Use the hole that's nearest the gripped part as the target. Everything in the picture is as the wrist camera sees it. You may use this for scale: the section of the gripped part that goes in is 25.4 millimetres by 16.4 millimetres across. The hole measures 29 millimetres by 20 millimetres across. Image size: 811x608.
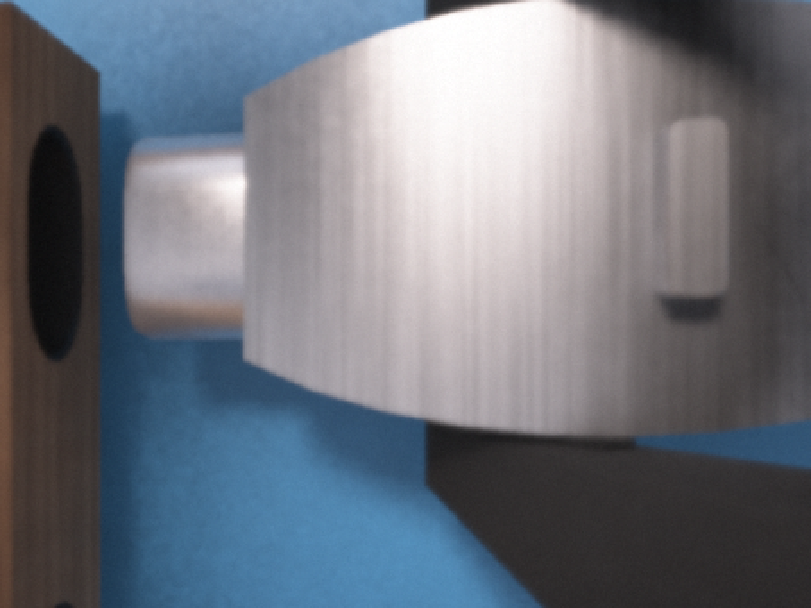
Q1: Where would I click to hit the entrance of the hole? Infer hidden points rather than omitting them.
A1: [57, 244]
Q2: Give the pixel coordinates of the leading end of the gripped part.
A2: [141, 238]
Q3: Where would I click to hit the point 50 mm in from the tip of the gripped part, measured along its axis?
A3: [566, 228]
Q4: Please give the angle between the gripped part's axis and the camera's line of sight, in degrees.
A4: 75 degrees
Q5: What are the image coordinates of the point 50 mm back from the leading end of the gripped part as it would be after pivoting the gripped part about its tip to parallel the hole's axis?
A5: [566, 229]
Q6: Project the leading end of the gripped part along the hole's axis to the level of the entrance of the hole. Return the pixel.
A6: [61, 240]
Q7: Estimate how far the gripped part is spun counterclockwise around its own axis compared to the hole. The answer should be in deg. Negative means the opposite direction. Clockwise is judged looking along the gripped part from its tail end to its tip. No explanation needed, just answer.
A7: 0
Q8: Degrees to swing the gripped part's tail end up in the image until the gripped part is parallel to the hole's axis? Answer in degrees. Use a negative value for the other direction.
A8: 0
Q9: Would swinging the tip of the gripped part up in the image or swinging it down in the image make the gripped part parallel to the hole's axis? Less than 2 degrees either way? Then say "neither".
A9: neither
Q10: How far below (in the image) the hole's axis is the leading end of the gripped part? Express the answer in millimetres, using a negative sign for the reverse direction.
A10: 0
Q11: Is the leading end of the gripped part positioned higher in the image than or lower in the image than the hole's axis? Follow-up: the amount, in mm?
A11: 0 mm
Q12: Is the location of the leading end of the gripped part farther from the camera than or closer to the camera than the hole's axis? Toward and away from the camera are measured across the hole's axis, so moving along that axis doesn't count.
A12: farther
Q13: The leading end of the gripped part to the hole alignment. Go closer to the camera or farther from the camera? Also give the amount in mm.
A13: closer, 2 mm
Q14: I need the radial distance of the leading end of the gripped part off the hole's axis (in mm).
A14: 2 mm
